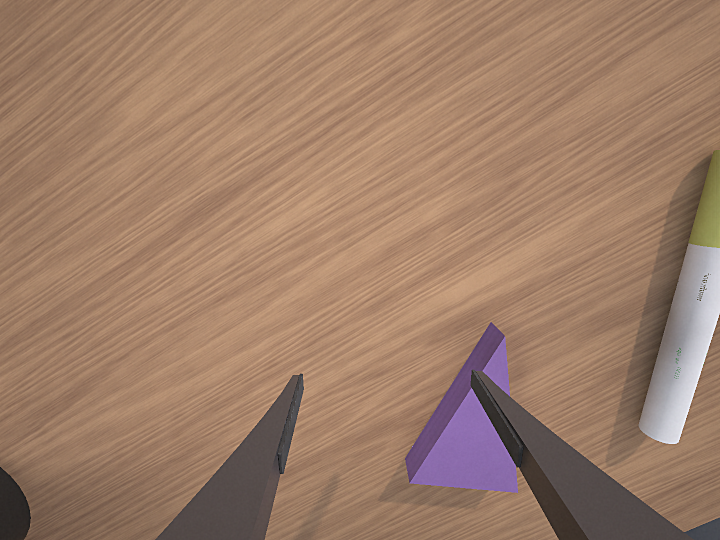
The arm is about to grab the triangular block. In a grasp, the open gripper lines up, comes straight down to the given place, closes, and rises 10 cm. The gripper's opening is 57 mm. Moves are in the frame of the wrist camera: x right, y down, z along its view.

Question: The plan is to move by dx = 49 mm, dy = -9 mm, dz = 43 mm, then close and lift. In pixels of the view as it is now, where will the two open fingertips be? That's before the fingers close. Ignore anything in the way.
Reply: [422, 331] and [542, 329]

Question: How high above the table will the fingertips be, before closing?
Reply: 9 mm

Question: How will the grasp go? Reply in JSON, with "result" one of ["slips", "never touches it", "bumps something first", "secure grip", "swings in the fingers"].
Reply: {"result": "secure grip"}

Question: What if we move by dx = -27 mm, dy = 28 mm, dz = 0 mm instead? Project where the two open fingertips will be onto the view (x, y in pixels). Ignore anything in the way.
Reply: [222, 464] and [390, 459]

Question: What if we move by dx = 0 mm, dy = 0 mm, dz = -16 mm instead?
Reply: [293, 400] and [489, 395]

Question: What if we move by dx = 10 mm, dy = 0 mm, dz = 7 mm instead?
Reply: [333, 375] and [491, 371]
